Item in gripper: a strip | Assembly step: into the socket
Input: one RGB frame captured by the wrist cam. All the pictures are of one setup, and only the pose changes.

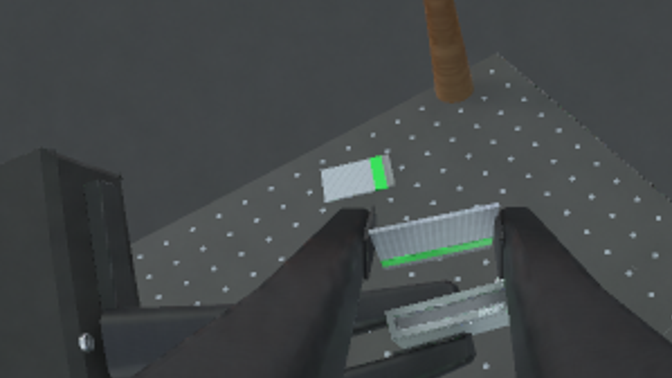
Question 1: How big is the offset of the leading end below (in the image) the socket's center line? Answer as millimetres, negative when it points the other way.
-11
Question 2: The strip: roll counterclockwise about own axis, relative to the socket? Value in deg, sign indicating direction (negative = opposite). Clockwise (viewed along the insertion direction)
-2
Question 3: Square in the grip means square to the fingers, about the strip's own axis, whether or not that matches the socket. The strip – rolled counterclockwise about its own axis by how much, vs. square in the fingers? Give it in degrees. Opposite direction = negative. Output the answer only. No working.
12
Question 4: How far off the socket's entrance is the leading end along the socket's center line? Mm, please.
Unclear from nearly end-on: roughly 0 to 12 mm. A look from the side would settle it.

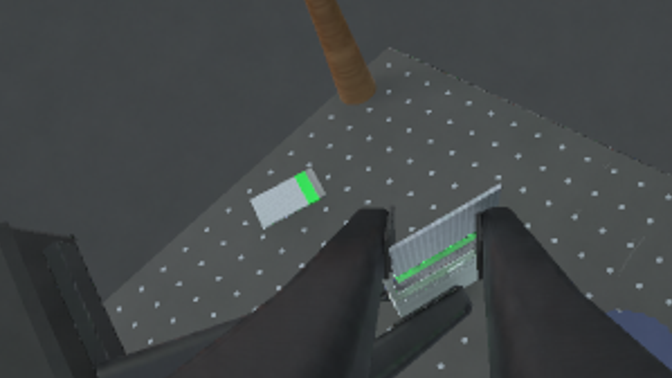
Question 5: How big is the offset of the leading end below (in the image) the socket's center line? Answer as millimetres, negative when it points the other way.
0
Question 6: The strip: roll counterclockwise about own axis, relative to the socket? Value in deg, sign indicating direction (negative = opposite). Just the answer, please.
0
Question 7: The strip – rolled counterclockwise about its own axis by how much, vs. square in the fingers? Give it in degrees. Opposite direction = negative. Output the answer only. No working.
31
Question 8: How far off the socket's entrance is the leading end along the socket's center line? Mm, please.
Unclear from nearly end-on: roughly 0 to 14 mm. A look from the side would settle it.

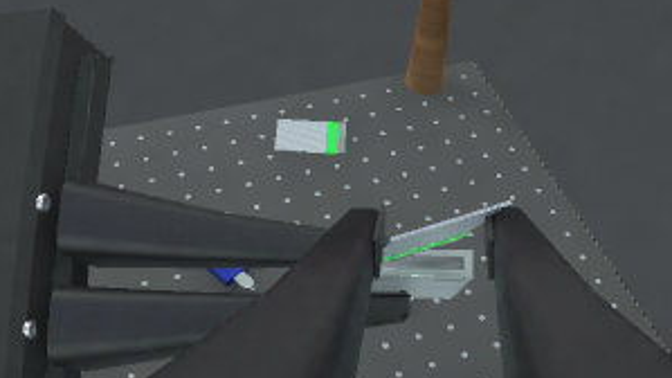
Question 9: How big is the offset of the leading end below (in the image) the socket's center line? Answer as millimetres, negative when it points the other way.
0
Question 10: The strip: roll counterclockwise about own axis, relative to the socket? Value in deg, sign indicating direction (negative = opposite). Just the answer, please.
20
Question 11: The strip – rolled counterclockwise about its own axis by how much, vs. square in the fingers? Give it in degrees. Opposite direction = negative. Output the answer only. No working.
20
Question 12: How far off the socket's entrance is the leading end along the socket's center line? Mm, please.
Unclear from nearly end-on: roughly 1 to 22 mm. A look from the side would settle it.

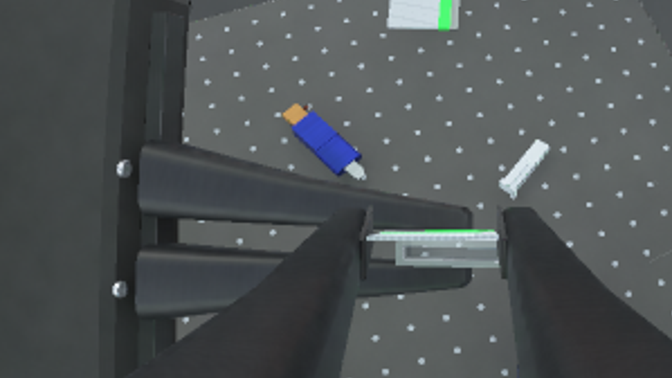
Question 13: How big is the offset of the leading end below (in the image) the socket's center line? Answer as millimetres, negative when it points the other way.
-5
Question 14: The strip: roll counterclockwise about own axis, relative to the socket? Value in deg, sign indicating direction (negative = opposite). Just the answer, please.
2
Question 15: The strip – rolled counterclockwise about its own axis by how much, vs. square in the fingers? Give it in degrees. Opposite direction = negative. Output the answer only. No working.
0
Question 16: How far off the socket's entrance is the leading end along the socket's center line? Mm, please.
Unclear from nearly end-on: roughly 3 to 24 mm. A look from the side would settle it.

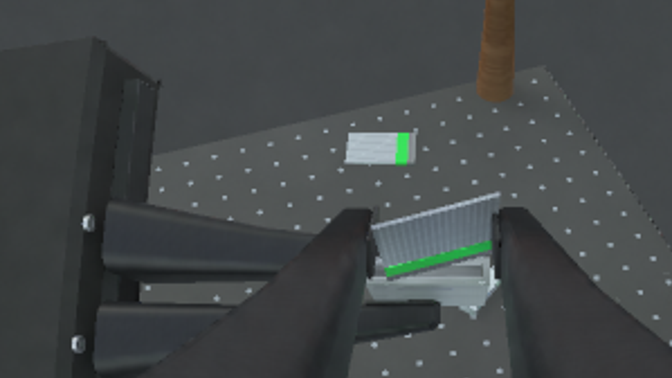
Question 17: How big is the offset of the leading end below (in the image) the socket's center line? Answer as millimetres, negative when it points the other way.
1
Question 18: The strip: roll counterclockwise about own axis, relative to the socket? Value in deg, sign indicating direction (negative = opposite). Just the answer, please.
15
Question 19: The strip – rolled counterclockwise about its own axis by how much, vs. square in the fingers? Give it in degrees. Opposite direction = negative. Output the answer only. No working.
15
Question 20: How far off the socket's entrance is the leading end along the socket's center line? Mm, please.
Unclear from nearly end-on: roughly 3 to 25 mm. A look from the side would settle it.
